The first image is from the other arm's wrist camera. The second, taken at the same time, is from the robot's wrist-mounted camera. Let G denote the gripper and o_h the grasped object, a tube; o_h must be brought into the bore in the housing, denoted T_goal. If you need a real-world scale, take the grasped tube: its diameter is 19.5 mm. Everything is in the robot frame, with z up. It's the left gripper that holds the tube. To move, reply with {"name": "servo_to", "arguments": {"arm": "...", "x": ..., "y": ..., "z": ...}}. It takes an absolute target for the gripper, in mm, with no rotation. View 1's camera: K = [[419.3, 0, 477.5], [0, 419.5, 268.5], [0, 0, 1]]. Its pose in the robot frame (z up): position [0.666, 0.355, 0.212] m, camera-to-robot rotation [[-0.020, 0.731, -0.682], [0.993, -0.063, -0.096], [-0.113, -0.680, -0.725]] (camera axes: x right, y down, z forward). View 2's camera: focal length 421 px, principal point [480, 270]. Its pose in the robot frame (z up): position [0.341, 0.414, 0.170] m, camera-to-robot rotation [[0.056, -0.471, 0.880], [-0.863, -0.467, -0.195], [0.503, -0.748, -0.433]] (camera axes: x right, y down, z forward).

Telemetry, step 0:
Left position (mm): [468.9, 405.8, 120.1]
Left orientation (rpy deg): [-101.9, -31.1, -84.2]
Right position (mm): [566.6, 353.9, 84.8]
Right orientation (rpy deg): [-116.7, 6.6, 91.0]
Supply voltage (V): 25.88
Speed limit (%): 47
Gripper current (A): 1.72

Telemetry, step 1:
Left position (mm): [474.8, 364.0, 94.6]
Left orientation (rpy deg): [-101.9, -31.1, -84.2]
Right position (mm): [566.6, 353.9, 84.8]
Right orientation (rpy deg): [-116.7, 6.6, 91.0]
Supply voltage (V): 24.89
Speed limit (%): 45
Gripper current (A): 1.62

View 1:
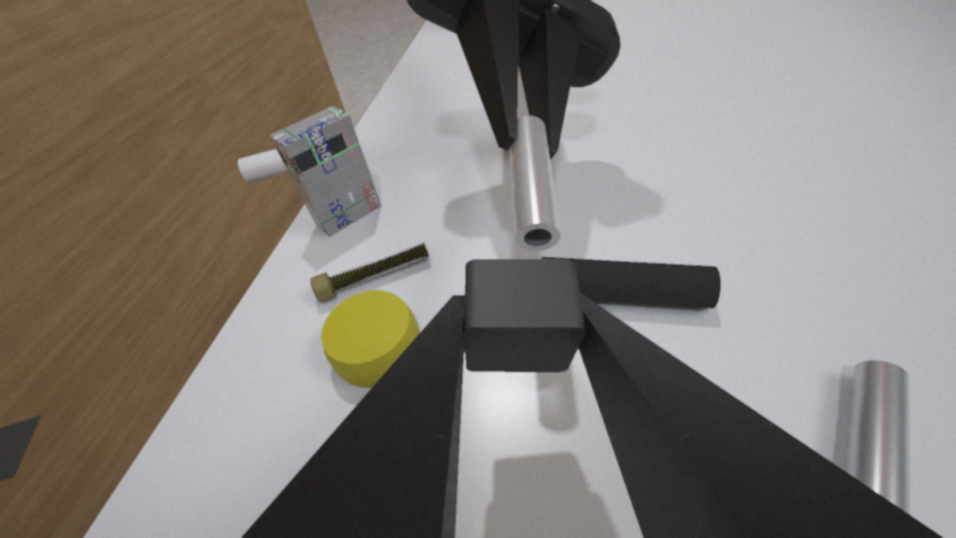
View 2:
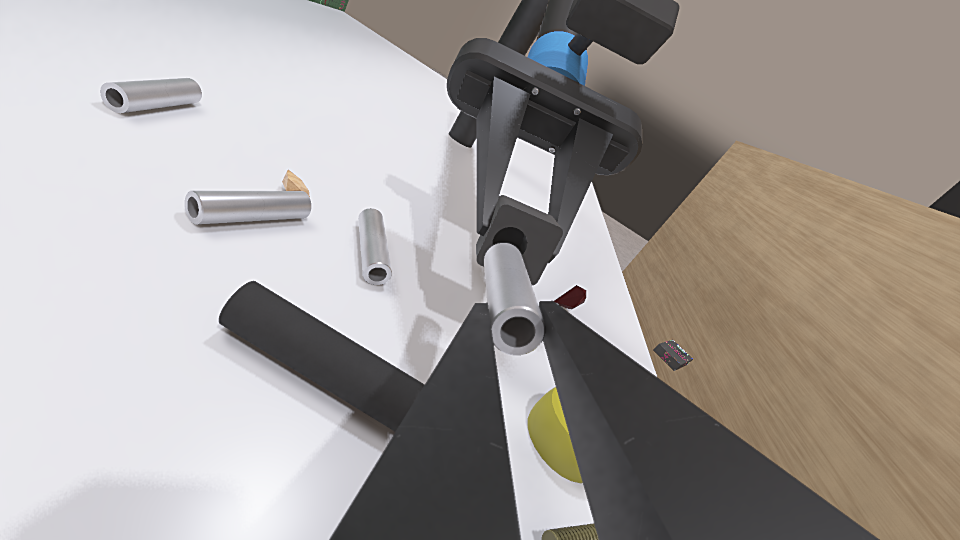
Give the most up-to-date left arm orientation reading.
[-101.9, -31.1, -84.2]

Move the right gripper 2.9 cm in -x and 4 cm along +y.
{"name": "servo_to", "arguments": {"arm": "right", "x": 537.6, "y": 393.9, "z": 84.8}}

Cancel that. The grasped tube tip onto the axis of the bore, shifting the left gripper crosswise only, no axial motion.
{"name": "servo_to", "arguments": {"arm": "left", "x": 475.3, "y": 359.2, "z": 97.8}}
